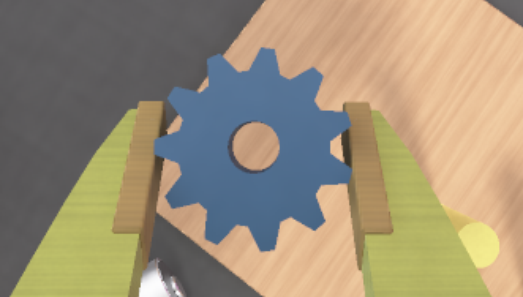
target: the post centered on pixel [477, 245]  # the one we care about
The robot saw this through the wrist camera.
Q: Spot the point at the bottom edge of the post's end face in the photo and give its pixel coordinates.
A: [478, 268]
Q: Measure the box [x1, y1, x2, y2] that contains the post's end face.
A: [455, 222, 499, 268]
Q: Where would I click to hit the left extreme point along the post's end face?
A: [455, 245]
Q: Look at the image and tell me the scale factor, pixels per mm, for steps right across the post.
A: 5.0
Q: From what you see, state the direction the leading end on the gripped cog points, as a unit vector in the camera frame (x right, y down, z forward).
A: [0.03, 0.19, 0.98]
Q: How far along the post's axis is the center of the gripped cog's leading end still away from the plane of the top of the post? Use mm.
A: 8 mm
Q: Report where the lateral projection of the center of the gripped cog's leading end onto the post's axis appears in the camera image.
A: [489, 252]
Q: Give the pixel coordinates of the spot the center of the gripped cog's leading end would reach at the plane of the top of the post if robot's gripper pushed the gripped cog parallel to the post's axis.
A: [256, 144]
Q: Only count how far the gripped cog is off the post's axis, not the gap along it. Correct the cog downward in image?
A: Yes
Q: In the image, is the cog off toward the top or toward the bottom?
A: Top
